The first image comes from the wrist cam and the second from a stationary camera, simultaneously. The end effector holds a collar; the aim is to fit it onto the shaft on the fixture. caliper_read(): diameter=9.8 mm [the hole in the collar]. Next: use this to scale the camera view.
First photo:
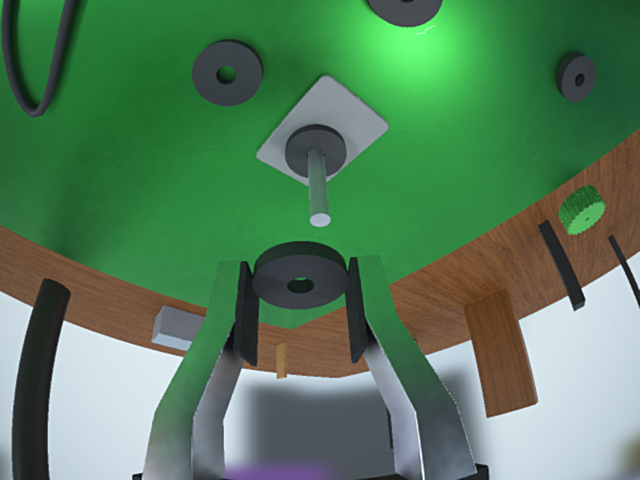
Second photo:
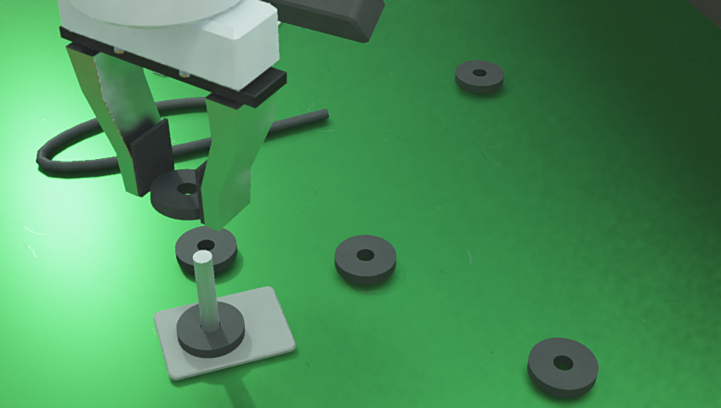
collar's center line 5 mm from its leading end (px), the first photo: (300,283)
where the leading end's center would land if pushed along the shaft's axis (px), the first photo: (299,214)
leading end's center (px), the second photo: (187,199)
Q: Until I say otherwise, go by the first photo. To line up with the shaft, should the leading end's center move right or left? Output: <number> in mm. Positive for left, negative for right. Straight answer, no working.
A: -8.8
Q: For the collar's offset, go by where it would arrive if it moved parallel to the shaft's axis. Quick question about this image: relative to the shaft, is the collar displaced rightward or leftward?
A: It's displaced leftward.
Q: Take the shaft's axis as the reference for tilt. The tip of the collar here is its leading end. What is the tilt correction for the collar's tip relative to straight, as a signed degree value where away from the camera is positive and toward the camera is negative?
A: -7°
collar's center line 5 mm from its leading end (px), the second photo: (187,190)
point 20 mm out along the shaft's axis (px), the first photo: (323,259)
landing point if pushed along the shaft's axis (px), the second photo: (193,244)
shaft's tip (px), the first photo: (320,220)
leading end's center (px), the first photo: (300,272)
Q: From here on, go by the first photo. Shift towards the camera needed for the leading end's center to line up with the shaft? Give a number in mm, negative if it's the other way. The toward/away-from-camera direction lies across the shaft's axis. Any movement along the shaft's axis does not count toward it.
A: -4.4
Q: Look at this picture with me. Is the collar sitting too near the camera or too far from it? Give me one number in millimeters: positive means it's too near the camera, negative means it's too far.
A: +4.4 mm
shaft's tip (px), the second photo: (202,256)
